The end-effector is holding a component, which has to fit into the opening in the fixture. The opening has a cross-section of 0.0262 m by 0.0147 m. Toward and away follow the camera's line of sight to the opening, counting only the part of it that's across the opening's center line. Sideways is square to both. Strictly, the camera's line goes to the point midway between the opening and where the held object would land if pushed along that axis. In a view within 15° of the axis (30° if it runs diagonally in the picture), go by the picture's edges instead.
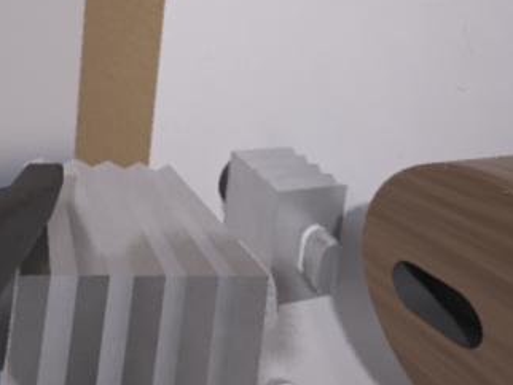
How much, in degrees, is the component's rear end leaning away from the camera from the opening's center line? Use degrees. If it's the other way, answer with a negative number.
1
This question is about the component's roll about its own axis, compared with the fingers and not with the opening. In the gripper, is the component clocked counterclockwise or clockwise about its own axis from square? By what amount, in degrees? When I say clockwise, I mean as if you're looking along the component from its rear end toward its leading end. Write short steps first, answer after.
Across its leading end, its midline runs from [249, 306] to [255, 256]
Square in the fingers, that would run from [249, 306] to [255, 256]
So it's rolled about 0°
=> 0 deg
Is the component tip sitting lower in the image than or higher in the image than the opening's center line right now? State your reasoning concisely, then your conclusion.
Leading end at [252, 281], opening at [432, 301]
Gap along the axis ≈ 57.6 mm
Pushed straight in, it lands at [423, 251]
Its miss has a component of 52.7 px up in the image
Scale that way ≈ 4.49 px/mm
Offset = 52.7 / 4.49 = 11.7 mm
=> Higher
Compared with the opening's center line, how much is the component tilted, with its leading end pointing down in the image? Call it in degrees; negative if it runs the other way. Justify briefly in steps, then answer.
Leading end at [252, 281]
50 mm back along its center line: [55, 281]
If it were straight, that would be at [55, 315]
The difference has a component of 34.3 px up in the image
At about 5.3 px/mm, that's 34.3 / 5.3 = 6.5 mm
Its rear end leans asin(6.5 / 50) = 7° that way, so its leading end points down in the image
=> 7
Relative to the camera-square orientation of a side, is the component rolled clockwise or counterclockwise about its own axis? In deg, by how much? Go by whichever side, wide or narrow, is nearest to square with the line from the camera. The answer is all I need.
Clockwise, 31 deg
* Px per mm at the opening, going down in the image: 4.7
